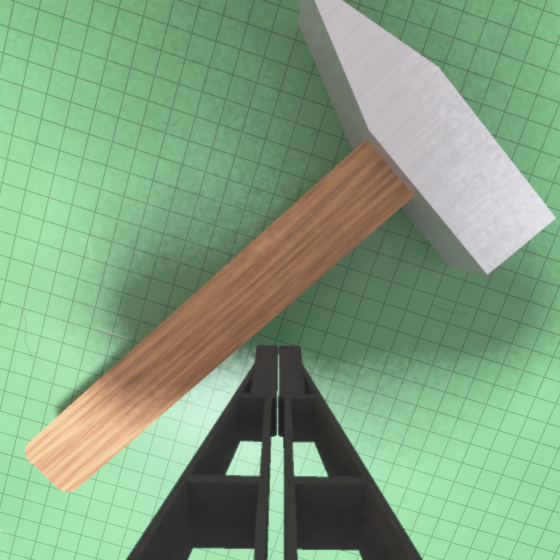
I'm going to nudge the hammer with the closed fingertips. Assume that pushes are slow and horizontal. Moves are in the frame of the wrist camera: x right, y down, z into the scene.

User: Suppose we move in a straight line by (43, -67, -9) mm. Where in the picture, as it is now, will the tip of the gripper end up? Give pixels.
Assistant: (402, 175)

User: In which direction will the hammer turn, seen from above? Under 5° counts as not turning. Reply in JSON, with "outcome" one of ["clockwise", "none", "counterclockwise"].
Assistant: {"outcome": "clockwise"}

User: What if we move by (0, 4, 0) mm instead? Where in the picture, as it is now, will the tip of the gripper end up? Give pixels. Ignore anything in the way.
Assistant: (278, 373)

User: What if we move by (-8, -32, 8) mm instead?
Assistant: (257, 278)

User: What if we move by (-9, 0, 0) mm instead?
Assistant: (254, 363)

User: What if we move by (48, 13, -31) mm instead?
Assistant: (443, 432)
